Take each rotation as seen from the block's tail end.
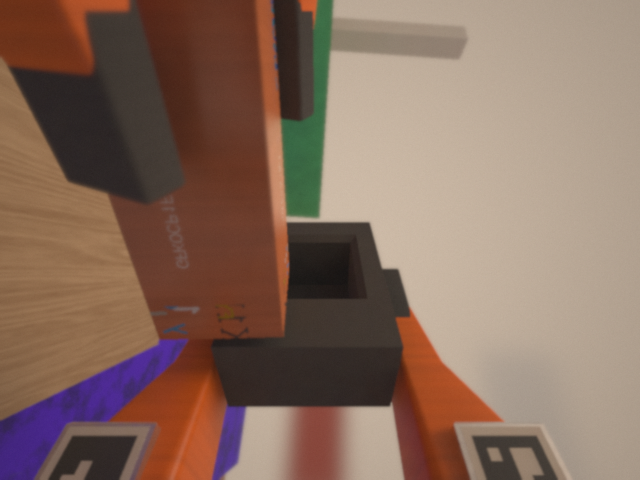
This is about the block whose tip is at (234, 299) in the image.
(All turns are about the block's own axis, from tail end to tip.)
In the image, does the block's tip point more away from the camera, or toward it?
Away
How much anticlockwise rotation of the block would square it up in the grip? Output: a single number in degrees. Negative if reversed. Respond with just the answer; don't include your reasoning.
-27
